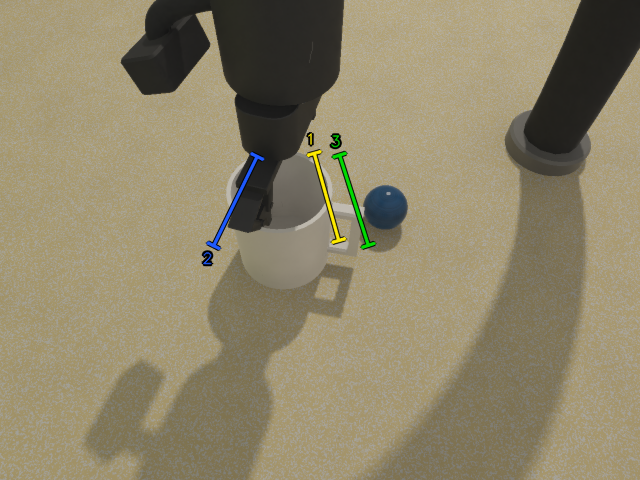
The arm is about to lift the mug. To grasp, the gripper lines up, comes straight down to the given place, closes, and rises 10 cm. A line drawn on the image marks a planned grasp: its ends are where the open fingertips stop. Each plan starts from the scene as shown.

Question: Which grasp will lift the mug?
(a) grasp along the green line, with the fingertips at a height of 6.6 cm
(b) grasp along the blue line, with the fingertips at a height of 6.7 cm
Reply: (a)

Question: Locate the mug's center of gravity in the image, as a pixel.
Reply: (289, 228)
